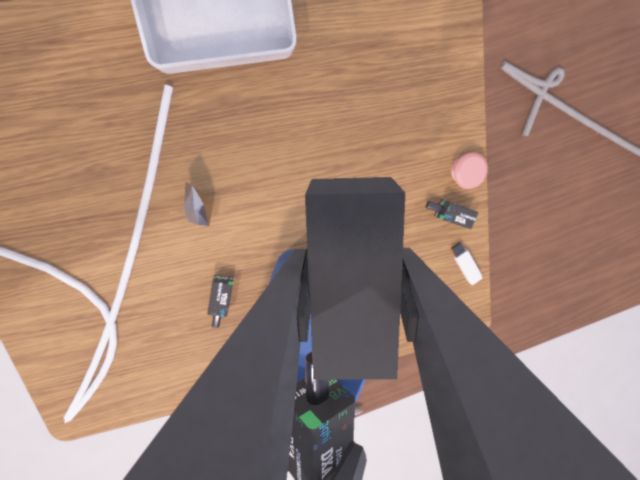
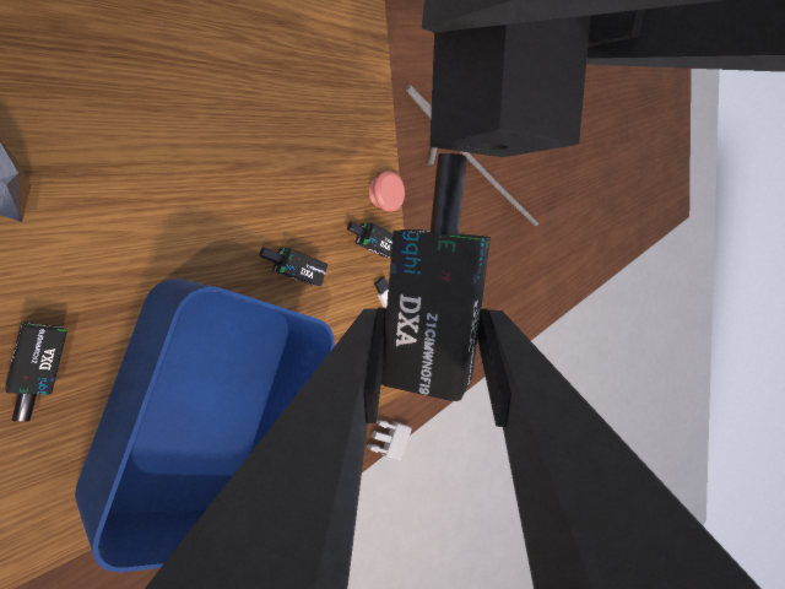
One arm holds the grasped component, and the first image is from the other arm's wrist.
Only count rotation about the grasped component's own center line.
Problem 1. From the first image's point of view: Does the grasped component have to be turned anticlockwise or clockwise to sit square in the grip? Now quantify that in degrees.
16 degrees anticlockwise

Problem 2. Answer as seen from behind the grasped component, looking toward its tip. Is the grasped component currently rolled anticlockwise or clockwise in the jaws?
Anticlockwise

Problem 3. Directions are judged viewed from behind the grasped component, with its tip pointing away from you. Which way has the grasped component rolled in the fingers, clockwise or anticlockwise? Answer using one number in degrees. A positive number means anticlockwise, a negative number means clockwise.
16

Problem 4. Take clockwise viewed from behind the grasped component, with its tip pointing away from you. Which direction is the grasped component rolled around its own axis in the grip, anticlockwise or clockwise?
Anticlockwise

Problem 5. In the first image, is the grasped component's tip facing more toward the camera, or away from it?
Toward
